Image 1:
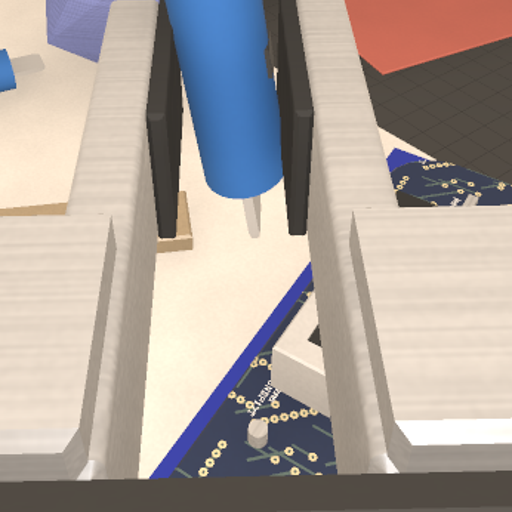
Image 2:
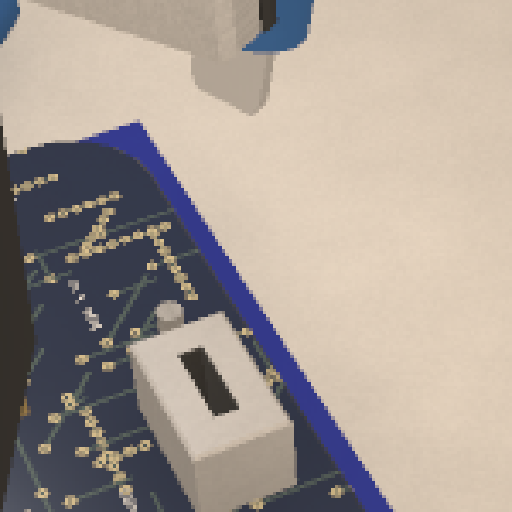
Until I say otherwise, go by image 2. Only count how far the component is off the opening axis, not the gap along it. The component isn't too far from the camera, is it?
Yes, it is.
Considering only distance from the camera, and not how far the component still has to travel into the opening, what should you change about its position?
Move it closer to the camera
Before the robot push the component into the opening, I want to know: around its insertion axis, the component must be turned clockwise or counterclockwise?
Clockwise
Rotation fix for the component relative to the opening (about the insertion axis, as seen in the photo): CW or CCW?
CW
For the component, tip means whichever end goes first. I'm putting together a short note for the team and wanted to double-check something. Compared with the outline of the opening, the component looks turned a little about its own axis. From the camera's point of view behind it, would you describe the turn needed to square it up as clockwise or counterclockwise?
Clockwise
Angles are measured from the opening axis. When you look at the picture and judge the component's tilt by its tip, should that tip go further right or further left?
The tip should go further right.
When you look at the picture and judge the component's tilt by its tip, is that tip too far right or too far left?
The tip is too far left.
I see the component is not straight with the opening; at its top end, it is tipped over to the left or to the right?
It is tipped to the right.
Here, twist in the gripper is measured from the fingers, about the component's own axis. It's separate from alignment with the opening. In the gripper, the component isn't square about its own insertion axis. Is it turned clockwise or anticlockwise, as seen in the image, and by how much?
clockwise, 4.0°
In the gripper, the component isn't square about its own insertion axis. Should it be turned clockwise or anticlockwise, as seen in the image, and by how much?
anticlockwise, 4.0°
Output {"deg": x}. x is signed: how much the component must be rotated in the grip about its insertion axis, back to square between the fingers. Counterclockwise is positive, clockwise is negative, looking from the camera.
{"deg": 4.0}
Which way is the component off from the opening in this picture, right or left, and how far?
Right, 4.7 mm
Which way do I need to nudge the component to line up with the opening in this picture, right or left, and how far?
Left, 4.7 mm
